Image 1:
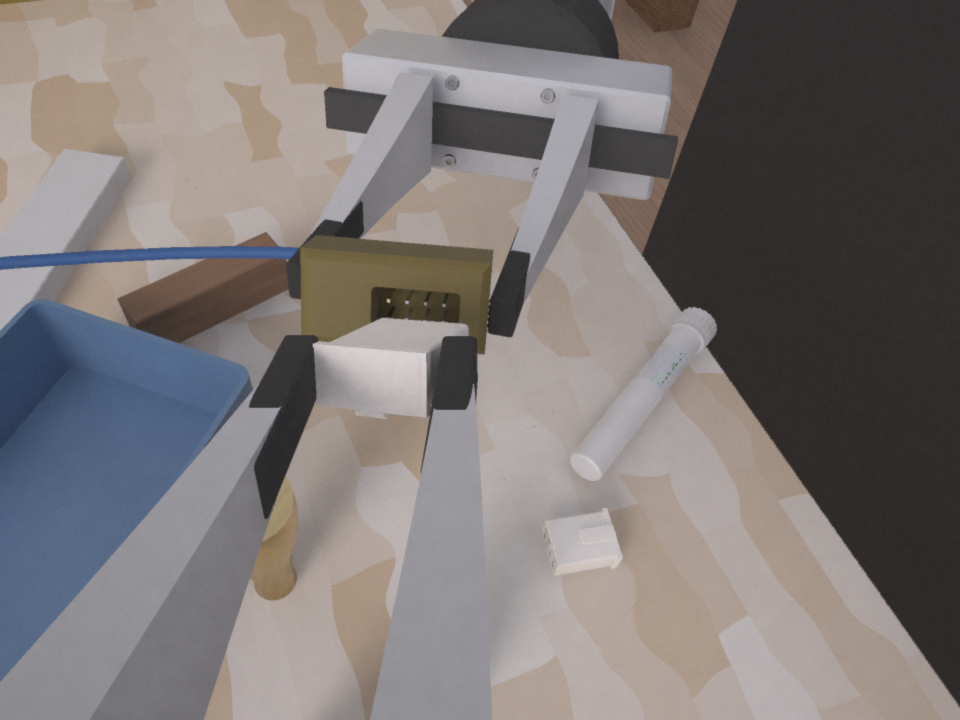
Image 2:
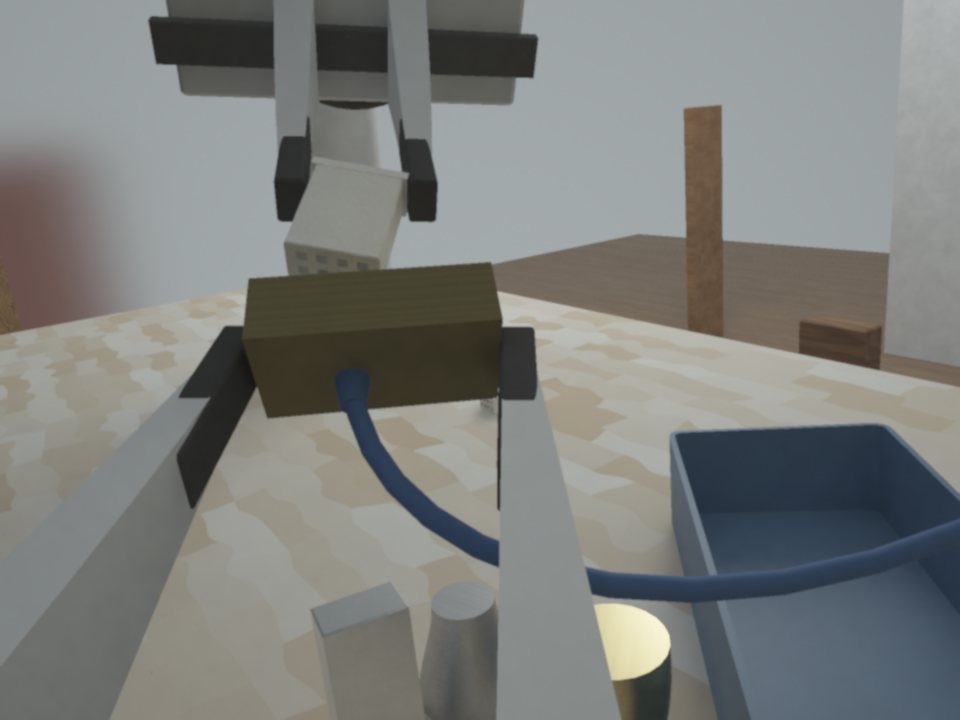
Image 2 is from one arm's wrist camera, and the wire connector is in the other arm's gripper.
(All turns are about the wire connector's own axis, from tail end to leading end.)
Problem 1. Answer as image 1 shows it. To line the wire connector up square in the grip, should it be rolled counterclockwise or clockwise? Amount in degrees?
1 deg counterclockwise
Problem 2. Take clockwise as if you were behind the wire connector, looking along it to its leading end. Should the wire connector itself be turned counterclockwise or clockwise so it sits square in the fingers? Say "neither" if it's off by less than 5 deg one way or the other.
neither
